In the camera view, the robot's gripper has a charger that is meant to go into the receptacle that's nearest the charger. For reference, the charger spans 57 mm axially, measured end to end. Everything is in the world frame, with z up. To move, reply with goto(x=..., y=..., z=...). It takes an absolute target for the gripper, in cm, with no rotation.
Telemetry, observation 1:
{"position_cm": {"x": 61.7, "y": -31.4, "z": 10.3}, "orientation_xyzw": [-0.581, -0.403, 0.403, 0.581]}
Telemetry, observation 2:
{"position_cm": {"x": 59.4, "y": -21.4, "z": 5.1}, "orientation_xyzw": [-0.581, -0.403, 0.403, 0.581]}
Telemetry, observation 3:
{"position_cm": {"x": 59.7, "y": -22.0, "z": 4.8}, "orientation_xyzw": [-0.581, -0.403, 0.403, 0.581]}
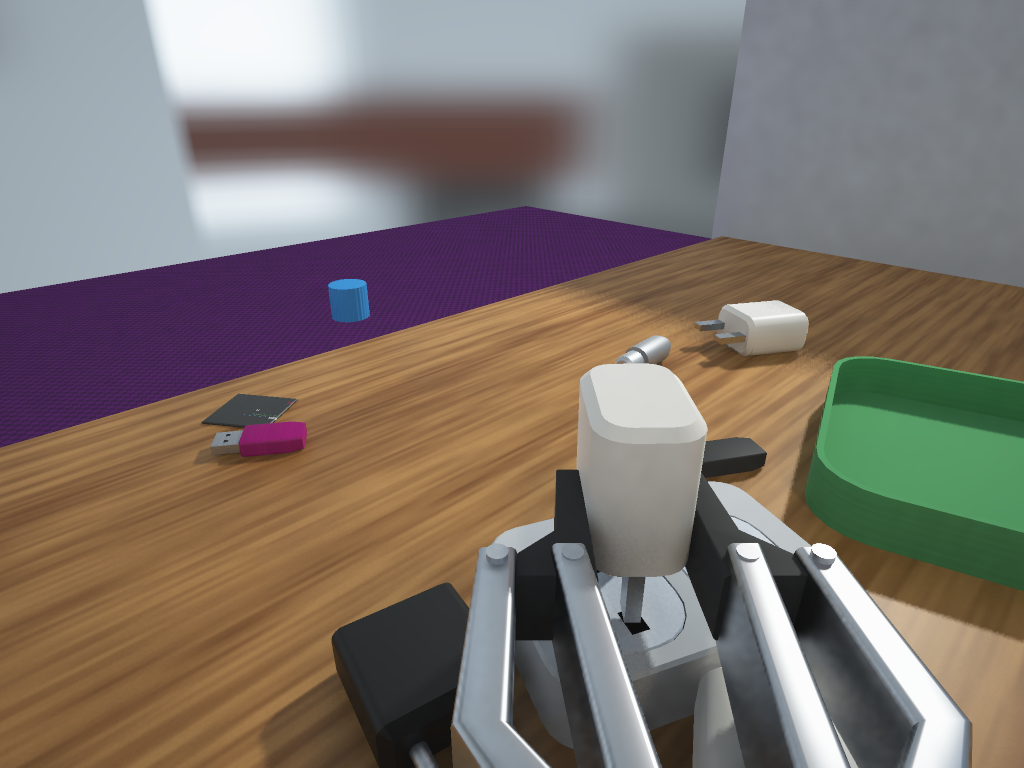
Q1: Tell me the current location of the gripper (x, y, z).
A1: {"x": 59.7, "y": -22.0, "z": 4.8}
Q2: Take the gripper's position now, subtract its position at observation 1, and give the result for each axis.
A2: {"x": -2.0, "y": 9.4, "z": -5.5}
